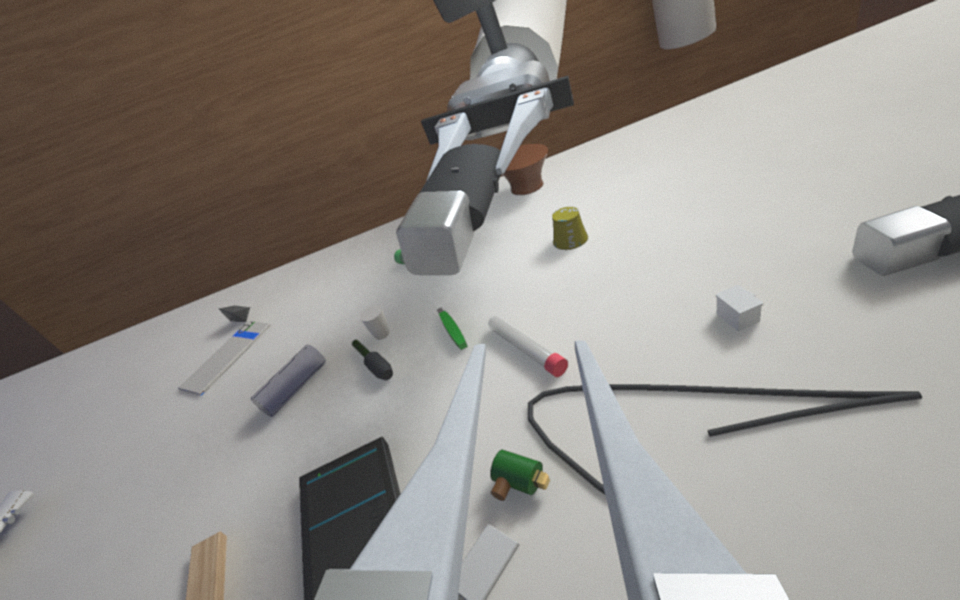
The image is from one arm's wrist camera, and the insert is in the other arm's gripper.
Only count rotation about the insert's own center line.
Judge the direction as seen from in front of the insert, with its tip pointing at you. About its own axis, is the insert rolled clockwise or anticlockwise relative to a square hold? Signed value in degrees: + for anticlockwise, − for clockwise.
-11
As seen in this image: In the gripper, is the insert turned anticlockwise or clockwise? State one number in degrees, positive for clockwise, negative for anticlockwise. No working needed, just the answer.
11
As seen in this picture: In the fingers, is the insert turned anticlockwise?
No
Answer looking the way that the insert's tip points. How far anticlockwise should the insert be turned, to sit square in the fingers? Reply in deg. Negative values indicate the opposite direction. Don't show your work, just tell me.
-11
